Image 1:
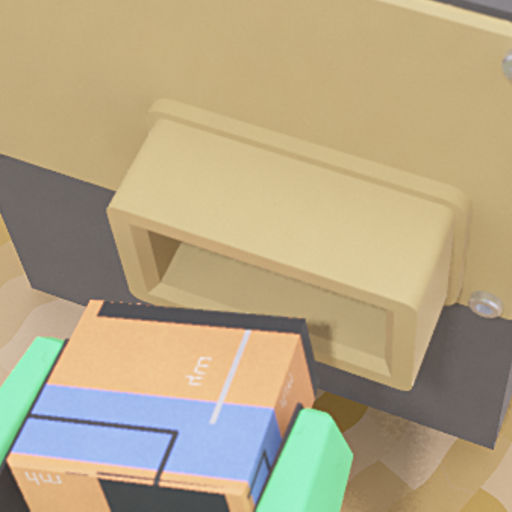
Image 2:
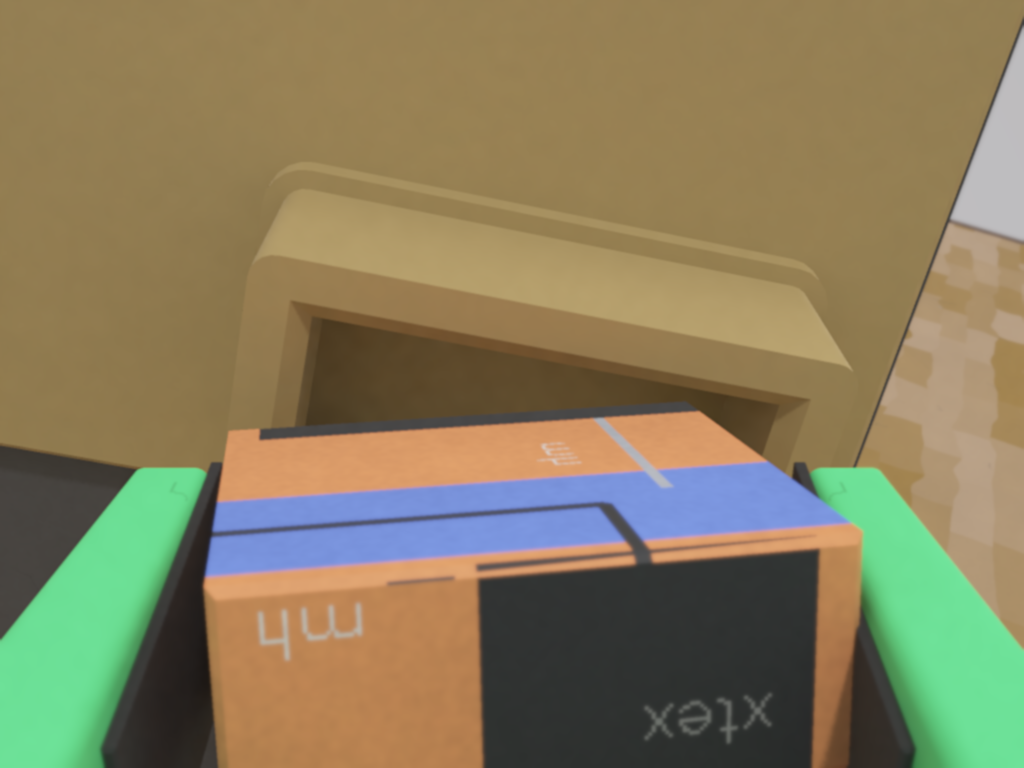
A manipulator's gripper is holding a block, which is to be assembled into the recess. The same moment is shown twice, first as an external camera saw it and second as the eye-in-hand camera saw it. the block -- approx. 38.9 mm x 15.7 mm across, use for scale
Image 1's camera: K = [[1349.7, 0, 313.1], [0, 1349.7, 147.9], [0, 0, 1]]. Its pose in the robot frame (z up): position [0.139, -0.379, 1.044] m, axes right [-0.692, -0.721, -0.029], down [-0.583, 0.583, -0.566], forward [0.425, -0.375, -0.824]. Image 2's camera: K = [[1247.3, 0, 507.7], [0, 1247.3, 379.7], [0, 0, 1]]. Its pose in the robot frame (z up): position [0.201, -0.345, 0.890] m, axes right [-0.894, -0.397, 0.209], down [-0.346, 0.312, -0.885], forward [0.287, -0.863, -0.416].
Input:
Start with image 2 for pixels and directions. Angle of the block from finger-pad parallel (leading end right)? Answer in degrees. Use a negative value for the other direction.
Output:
-10

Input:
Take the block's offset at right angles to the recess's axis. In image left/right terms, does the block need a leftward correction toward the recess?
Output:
No

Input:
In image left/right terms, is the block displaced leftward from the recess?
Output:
Yes

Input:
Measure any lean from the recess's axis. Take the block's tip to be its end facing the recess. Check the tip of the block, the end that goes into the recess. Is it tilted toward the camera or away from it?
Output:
Away from it

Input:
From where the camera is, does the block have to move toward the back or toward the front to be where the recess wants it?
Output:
back

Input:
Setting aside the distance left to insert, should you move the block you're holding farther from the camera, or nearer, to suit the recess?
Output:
Farther

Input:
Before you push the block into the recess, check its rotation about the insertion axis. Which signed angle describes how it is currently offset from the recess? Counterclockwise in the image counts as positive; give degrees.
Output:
+12°

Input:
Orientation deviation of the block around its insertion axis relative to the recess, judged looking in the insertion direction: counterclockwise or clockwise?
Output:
counterclockwise
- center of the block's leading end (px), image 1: (205, 338)
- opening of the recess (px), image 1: (262, 301)
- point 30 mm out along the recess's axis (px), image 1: (192, 453)
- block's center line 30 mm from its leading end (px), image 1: (145, 480)
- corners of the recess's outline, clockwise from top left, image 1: (140, 232), (382, 313), (380, 368), (155, 291)
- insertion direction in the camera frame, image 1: [0.37, -0.77, 0.52]
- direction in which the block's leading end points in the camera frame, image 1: [0.25, -0.64, 0.73]
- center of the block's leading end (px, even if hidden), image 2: (466, 502)
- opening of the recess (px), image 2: (526, 470)
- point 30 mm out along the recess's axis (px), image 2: (536, 672)
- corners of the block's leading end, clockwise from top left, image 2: (237, 435), (677, 407), (675, 563), (248, 600)
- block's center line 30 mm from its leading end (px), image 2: (534, 648)
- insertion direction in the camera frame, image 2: [-0.01, -0.43, 0.90]
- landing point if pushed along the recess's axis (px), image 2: (468, 443)
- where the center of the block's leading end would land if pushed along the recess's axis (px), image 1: (230, 286)

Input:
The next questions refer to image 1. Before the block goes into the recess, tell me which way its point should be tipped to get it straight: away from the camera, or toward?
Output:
Toward

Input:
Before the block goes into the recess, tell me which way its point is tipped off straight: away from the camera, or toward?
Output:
Away
